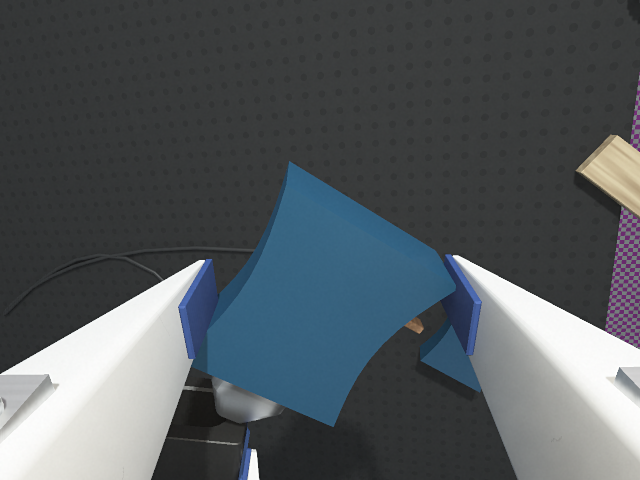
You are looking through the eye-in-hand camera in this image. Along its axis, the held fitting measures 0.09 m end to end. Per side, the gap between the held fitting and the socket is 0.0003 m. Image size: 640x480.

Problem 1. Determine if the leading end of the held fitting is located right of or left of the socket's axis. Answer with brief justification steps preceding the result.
Leading end at (231, 411), socket at (191, 404)
Gap along the axis ≈ 5.5 mm
Pushed straight in, it lands at (230, 422)
Its miss has a component of 40.4 px right
Scale that way ≈ 2.7 px/mm
Offset = 40.4 / 2.7 = 15.0 mm
Final answer: right

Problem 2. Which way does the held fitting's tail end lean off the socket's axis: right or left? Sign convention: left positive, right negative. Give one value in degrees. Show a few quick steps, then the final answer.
Leading end at (231, 411)
50 mm back along its center line: (302, 316)
If it were straight, that would be at (244, 291)
The difference has a component of 57.2 px right
At about 3.02 px/mm, that's 57.2 / 3.02 = 18.9 mm
Its tail end leans asin(18.9 / 50) = 22° that way, so its leading end points left
Final answer: -22

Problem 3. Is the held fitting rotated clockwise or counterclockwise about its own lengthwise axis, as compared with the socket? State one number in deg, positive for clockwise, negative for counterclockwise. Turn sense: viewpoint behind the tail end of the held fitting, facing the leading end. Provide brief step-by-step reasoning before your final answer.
Across its leading end, its midline runs from (216, 405) to (246, 417)
Matched to the socket, that would run from (216, 404) to (246, 417)
So it's rolled about 2° counterclockwise
Final answer: -2

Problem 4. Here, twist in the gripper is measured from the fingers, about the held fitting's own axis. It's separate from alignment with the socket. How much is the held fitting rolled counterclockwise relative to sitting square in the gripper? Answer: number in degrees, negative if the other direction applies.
3

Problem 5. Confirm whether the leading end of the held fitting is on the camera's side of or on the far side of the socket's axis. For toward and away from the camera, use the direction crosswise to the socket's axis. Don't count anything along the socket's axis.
camera's side

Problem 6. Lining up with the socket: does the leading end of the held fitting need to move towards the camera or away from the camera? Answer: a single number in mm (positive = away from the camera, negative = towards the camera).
9.3

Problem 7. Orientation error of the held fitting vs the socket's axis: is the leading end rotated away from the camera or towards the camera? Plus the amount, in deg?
9° away

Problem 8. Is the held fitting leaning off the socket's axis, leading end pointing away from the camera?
yes

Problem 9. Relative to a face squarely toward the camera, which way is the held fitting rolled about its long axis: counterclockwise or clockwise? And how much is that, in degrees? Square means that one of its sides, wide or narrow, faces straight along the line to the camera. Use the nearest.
21° counterclockwise
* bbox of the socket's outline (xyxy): [149, 386, 230, 425]
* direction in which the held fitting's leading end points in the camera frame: [-0.54, 0.77, 0.34]
